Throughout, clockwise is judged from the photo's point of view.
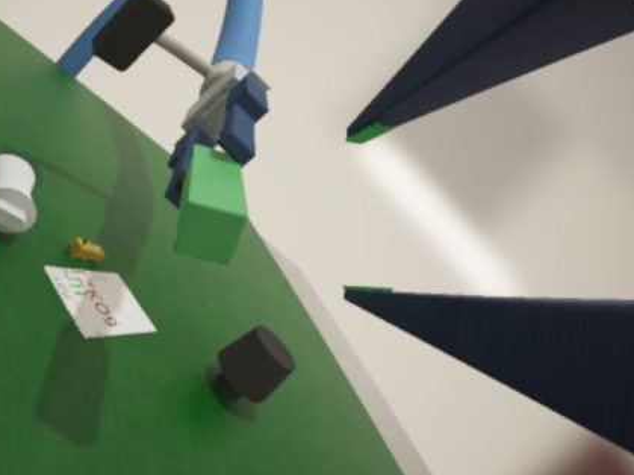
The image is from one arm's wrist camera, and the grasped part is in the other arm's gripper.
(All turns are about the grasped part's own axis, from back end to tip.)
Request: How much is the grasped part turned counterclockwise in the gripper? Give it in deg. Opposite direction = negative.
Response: 28
